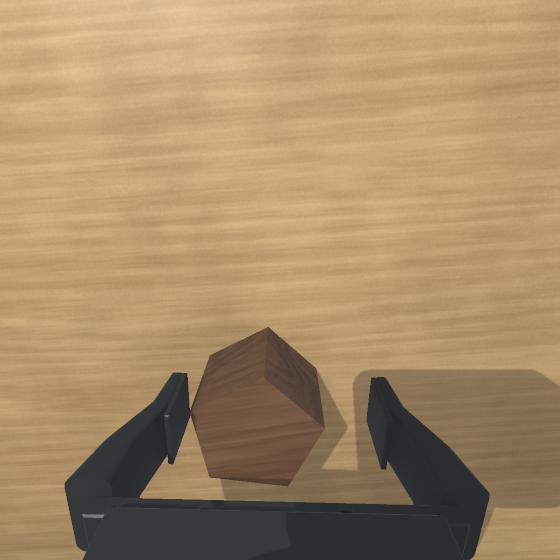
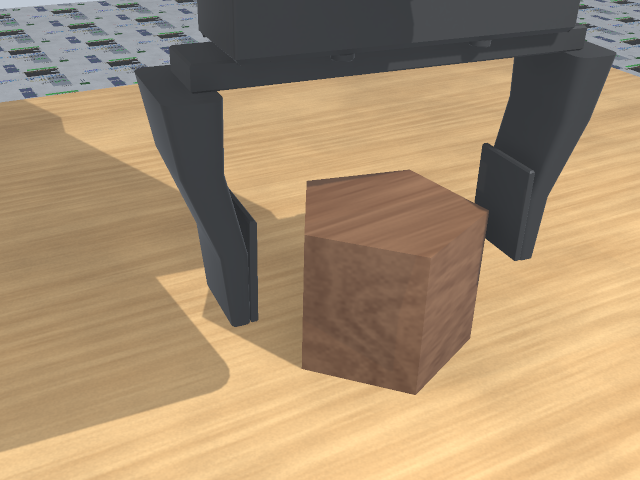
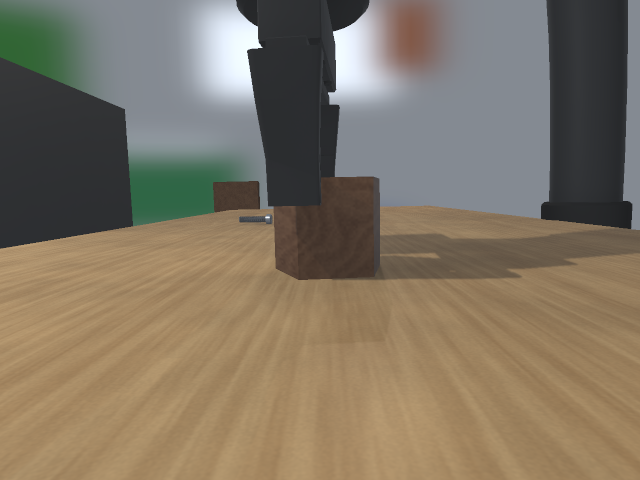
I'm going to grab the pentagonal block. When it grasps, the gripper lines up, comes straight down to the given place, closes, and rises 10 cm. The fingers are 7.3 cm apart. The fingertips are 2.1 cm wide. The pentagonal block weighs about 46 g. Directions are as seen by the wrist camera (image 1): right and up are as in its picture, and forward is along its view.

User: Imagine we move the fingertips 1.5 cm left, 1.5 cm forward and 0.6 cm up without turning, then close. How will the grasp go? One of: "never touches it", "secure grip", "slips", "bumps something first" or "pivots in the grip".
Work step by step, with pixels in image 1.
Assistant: Open fingertips: [162, 369] and [325, 373]
Their height above the table: 1.5 cm
Way in: clear.
The fingers overlap it by 2.8 cm from their tips.
Width at the pads: 5.1 cm
Once gripped, the pads press on it head-on.
Weight: about 46 g
Center of mass: [258, 403], 1.2 cm horizontally from the middle of where it's gripped
The pads can hold that.
Answer: secure grip
